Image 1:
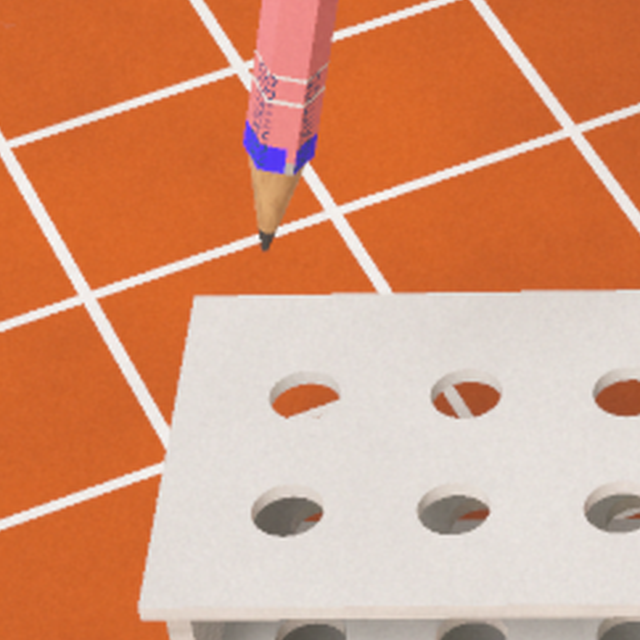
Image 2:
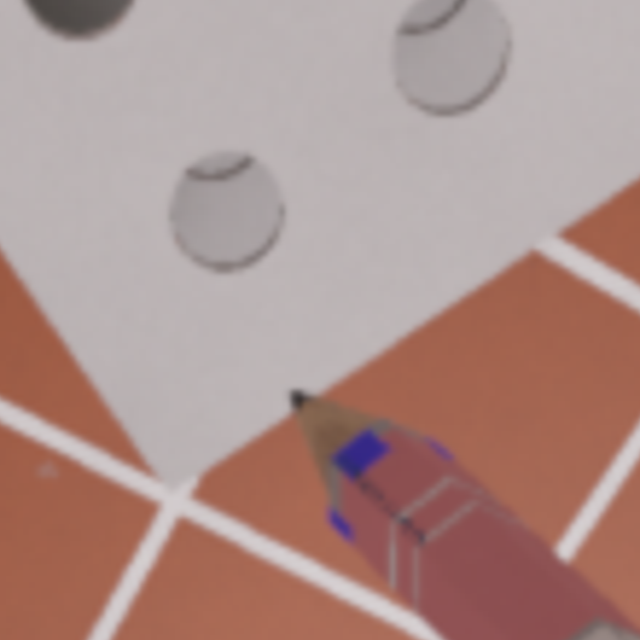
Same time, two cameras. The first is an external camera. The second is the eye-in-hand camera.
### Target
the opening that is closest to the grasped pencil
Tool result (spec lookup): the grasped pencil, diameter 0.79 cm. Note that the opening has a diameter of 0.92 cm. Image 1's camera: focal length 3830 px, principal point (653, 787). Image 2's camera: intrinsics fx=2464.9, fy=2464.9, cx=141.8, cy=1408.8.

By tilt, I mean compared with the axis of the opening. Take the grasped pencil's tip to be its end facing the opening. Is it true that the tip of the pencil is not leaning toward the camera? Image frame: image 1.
Yes

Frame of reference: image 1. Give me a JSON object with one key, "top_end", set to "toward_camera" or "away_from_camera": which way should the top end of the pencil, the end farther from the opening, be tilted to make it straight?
{"top_end": "away_from_camera"}

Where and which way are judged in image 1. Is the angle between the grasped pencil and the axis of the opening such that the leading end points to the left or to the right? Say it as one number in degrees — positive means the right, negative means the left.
-12

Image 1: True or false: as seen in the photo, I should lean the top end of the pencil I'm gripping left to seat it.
True
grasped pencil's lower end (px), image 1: (264, 249)
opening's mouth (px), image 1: (287, 510)
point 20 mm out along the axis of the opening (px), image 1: (266, 391)
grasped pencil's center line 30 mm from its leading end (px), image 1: (290, 65)
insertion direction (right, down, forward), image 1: [0.06, 0.65, 0.75]
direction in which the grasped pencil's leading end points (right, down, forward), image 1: [-0.18, 0.55, 0.82]
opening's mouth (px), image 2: (226, 213)
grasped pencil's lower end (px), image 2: (294, 394)
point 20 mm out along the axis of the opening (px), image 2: (240, 302)
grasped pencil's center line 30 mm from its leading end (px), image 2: (463, 561)
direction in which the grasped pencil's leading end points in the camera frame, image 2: [-0.28, -0.62, 0.73]
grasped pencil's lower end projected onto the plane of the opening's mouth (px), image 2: (255, 190)
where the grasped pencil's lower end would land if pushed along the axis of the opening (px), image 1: (310, 509)
